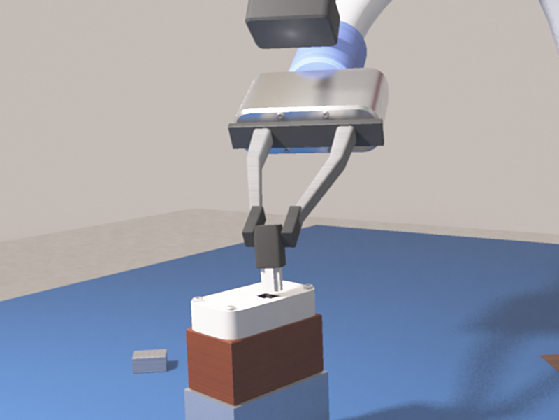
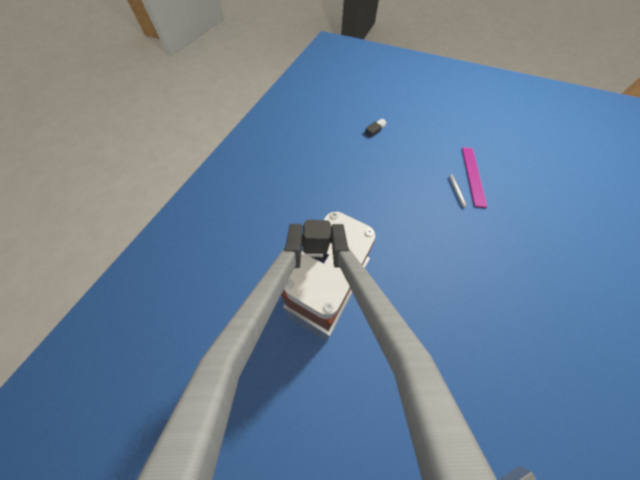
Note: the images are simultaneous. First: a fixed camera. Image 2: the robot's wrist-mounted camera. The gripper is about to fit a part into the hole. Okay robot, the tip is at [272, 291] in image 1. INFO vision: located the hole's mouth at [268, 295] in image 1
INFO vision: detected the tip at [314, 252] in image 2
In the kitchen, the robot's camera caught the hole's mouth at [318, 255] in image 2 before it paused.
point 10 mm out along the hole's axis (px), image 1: [267, 280]
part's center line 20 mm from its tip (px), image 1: [270, 258]
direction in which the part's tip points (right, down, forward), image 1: [0.07, 1.00, 0.02]
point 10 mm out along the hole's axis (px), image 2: [318, 249]
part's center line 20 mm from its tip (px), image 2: [315, 242]
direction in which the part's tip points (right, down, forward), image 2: [-0.08, 0.41, 0.91]
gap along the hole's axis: 3.3 mm
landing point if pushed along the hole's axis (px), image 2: [314, 254]
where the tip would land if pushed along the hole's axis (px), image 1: [273, 296]
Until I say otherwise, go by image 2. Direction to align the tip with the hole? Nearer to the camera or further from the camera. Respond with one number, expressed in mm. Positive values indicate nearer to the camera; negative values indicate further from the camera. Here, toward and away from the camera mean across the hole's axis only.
+0.6
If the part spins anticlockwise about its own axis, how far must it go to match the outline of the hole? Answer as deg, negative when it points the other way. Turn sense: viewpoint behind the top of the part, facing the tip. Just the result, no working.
-30
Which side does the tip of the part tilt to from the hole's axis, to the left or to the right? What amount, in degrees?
left, 3°
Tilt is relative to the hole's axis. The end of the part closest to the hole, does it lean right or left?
It leans left.
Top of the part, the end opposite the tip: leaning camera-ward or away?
Camera-ward
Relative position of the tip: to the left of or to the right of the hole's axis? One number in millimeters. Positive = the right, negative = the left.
-3.3
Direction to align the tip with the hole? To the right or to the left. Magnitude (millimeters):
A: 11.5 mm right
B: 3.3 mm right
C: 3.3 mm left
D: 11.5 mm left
B
